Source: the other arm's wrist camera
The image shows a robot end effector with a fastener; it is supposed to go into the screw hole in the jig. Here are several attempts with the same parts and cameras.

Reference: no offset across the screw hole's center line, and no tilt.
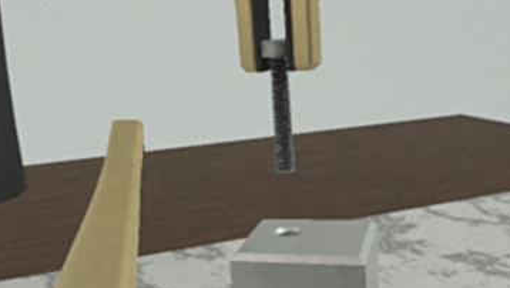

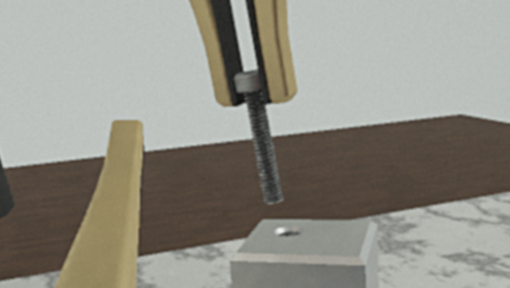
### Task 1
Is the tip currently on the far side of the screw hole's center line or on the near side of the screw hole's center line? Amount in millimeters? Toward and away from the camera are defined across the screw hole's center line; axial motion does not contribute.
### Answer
Near side, 6 mm
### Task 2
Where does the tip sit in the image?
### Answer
(273, 200)

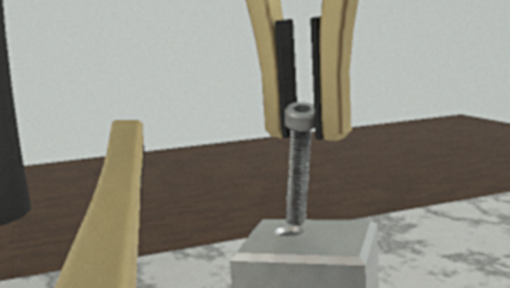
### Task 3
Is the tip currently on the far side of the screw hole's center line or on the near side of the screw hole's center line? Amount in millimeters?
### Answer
Near side, 1 mm
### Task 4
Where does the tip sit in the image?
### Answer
(295, 221)

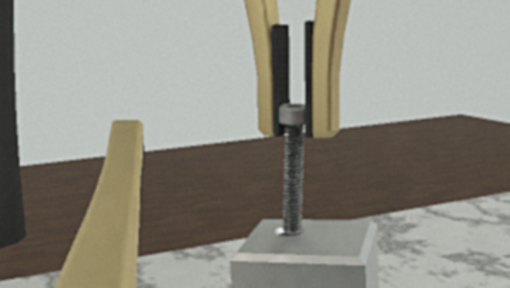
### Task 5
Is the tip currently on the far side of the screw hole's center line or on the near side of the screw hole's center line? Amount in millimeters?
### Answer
Near side, 1 mm
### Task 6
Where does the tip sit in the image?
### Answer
(291, 230)

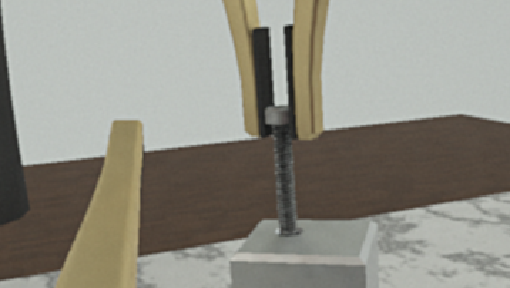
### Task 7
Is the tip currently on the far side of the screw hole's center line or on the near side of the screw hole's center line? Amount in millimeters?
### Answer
0 mm
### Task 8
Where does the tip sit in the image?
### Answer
(288, 231)

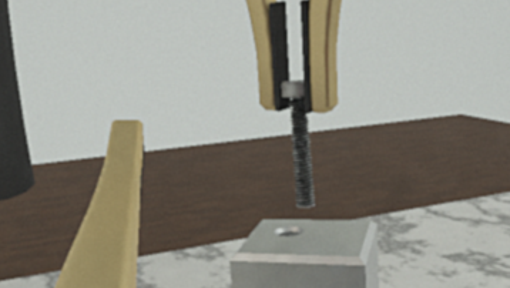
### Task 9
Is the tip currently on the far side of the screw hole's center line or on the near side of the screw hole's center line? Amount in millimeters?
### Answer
Far side, 4 mm
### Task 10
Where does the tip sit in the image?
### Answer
(305, 205)

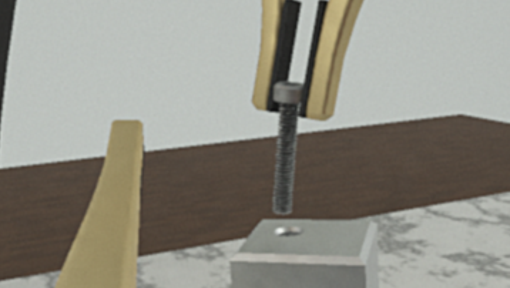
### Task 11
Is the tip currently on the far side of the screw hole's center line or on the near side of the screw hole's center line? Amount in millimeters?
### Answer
Near side, 3 mm
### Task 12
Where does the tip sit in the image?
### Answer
(281, 210)

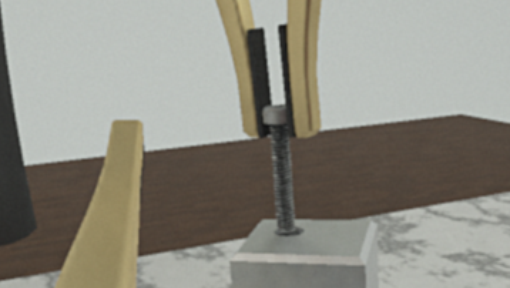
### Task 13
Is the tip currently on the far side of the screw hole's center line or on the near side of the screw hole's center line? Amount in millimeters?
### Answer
Far side, 1 mm
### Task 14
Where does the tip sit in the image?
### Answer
(286, 229)
